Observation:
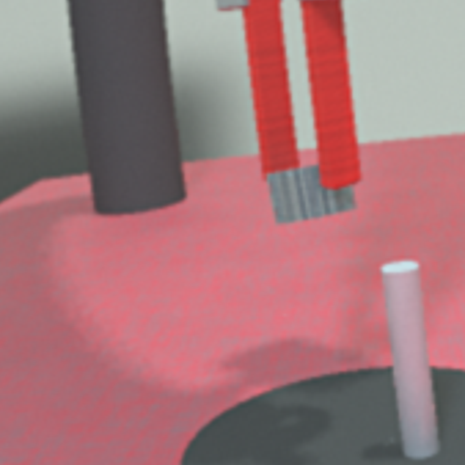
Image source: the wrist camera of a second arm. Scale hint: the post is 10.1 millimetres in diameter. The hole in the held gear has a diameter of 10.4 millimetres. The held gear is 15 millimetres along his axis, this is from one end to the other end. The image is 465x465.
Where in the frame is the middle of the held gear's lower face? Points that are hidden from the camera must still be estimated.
(316, 216)

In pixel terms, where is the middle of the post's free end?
(400, 267)

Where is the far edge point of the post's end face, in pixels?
(398, 262)

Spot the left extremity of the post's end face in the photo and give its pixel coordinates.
(381, 269)

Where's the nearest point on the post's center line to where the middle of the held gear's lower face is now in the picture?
(395, 228)

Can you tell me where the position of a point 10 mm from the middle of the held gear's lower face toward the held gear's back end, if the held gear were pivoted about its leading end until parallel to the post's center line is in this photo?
(312, 182)

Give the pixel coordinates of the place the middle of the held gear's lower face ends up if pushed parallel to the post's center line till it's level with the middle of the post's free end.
(321, 252)

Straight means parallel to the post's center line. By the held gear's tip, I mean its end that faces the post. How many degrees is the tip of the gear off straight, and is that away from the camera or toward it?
9°, toward the camera

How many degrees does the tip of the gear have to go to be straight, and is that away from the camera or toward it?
9°, away from the camera

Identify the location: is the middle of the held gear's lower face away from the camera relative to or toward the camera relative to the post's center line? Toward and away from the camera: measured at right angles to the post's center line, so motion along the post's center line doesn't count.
Away

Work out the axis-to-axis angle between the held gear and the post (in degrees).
10°
